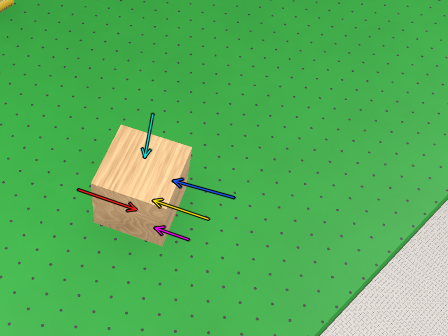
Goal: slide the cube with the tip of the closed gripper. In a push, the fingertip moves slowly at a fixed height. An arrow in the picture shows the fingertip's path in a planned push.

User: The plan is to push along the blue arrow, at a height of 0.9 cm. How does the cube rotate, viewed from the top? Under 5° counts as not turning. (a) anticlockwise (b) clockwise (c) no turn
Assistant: a
